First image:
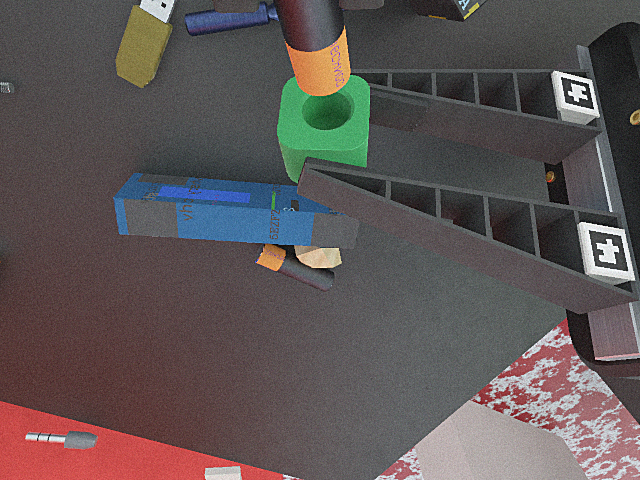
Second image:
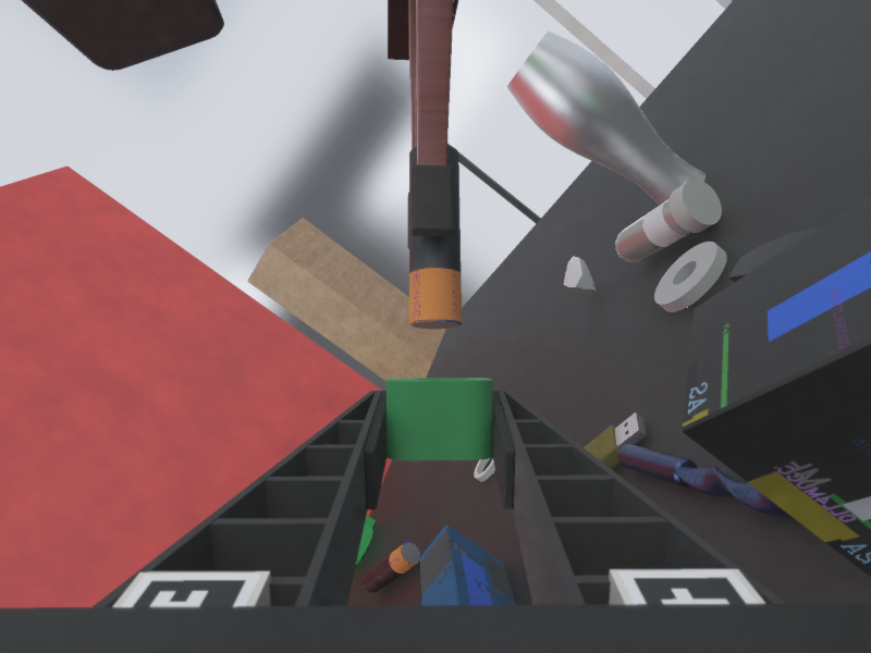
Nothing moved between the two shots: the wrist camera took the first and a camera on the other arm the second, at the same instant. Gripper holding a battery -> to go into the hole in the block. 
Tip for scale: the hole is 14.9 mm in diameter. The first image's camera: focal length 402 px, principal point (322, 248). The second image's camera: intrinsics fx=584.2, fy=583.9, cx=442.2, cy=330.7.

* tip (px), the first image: (323, 75)
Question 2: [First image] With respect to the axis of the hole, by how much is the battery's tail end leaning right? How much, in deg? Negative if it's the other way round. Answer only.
-6
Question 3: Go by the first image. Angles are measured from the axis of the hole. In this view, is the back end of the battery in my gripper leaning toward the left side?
Yes
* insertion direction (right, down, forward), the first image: [0.06, 0.36, 0.93]
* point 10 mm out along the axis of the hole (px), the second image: (443, 342)
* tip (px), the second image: (435, 325)
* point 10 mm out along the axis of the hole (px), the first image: (324, 82)
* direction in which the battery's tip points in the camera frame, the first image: [0.16, 0.36, 0.92]
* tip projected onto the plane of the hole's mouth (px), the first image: (326, 113)
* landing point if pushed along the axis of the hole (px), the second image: (435, 379)
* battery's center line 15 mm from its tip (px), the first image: (313, 25)
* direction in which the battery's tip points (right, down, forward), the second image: [0.01, 0.99, -0.16]
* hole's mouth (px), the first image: (326, 107)
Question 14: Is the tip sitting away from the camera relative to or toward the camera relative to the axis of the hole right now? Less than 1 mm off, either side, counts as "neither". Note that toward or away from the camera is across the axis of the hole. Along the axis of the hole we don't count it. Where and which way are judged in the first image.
toward
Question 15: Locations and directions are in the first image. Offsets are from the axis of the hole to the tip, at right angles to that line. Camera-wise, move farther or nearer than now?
Farther
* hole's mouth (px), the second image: (443, 378)
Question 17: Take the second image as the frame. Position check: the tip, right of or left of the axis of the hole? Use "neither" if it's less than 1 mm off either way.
left
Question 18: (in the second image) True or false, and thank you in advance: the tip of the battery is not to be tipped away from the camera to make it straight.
False
